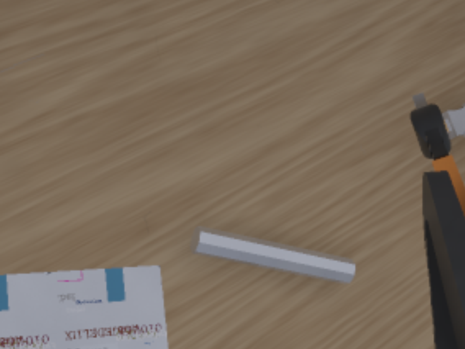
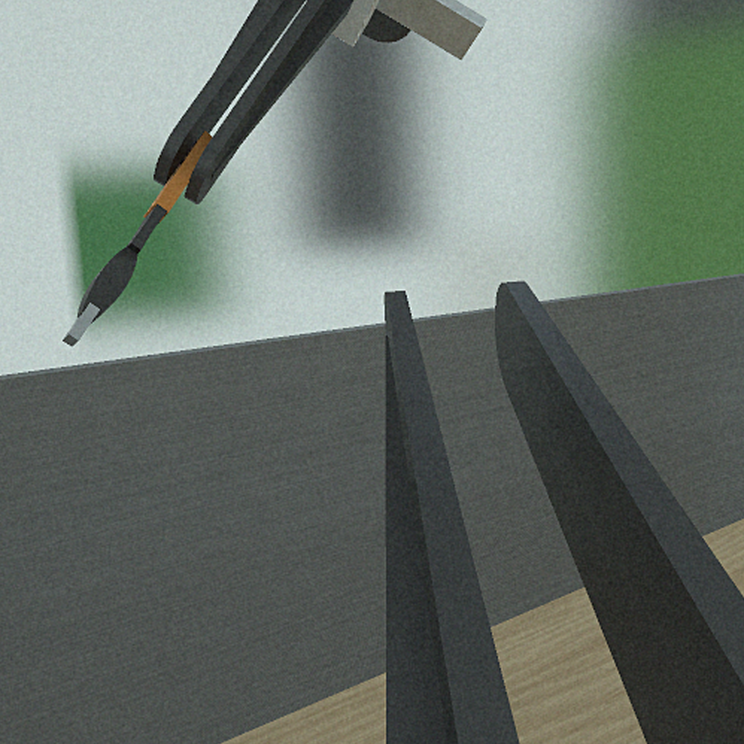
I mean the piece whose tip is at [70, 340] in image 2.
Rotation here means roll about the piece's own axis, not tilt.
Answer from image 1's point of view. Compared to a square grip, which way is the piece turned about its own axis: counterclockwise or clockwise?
Counterclockwise
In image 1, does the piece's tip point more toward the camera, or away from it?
Away
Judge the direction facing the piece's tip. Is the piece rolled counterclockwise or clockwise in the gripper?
Clockwise
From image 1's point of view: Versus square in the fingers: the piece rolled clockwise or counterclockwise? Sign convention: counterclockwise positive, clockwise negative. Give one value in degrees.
15
